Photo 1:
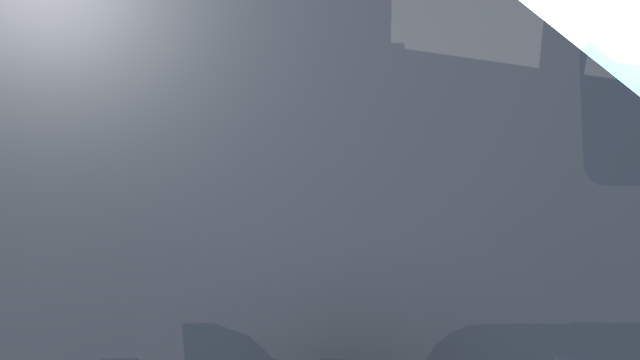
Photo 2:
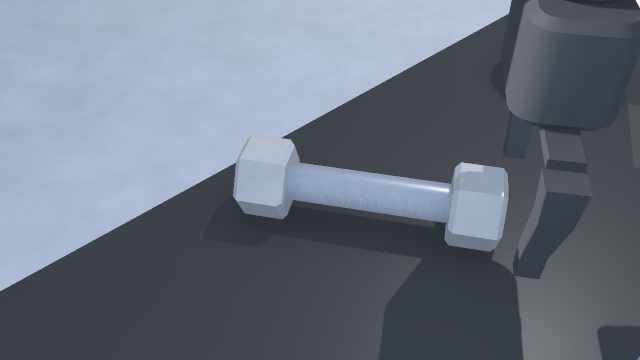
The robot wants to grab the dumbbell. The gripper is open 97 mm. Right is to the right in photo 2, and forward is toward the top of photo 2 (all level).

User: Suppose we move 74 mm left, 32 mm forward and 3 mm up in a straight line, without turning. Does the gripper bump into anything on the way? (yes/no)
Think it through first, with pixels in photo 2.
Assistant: Path of the gripper's tip: (519, 206) to (391, 168)
Height above the table: 25 mm to 27 mm
Nothing is in the way.
Answer: no
